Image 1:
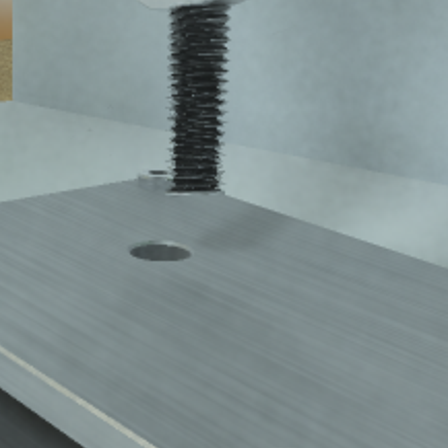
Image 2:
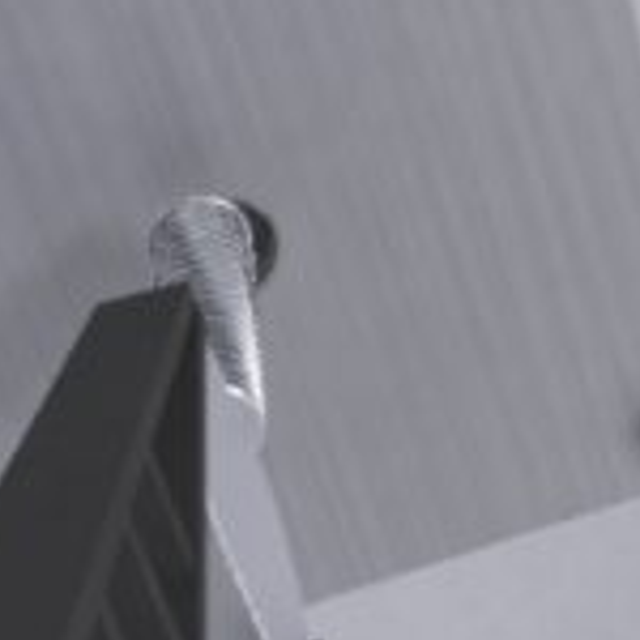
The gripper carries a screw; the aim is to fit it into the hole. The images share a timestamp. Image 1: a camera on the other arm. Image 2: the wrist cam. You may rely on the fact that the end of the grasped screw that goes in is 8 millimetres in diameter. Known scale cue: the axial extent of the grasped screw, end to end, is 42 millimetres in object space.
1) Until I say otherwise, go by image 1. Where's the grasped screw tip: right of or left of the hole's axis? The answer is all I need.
Right
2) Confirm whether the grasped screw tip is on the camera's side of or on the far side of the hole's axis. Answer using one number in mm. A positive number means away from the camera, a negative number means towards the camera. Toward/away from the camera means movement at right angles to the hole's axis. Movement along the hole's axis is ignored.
-3
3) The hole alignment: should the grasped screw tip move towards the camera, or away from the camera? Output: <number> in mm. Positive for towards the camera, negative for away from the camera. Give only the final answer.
-3
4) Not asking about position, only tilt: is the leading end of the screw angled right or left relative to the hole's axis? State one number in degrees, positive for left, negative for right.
-3
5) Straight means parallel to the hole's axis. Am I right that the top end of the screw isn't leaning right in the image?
Yes
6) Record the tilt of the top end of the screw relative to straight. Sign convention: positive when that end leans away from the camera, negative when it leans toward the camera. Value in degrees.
13°
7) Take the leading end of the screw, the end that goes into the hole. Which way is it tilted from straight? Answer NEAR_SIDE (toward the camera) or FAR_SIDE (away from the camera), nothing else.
NEAR_SIDE
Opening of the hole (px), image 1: (160, 250)
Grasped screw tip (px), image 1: (195, 195)
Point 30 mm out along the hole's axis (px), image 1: (175, 22)
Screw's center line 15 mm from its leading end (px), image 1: (197, 76)
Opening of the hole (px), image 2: (226, 251)
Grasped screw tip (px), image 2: (200, 237)
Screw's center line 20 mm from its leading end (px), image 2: (206, 396)
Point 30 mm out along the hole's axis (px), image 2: (257, 404)
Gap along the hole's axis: 9 mm
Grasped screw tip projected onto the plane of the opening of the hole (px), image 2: (193, 200)
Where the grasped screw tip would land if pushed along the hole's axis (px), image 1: (190, 259)
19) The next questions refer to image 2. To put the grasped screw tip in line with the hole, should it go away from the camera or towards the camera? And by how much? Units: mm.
Away, 5 mm
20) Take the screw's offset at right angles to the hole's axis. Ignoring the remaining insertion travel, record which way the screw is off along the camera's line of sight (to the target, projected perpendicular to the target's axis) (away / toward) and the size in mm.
Toward, 5 mm
